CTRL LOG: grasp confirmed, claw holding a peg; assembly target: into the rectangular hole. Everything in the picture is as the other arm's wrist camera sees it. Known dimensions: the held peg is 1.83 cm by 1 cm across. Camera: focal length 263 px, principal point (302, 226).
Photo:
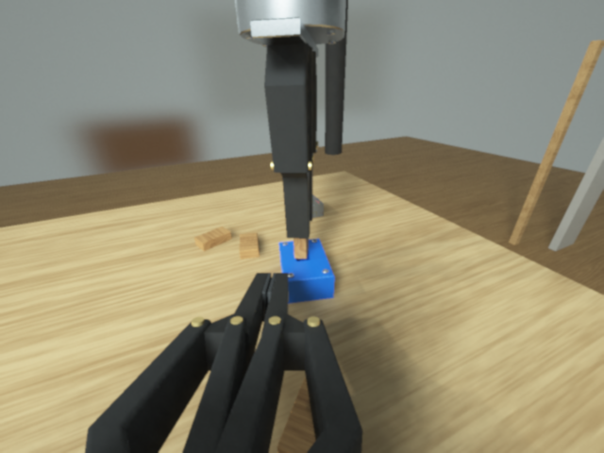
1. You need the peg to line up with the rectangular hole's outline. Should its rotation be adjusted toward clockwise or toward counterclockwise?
It should be adjusted toward counterclockwise.
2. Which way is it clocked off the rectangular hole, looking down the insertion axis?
Clockwise
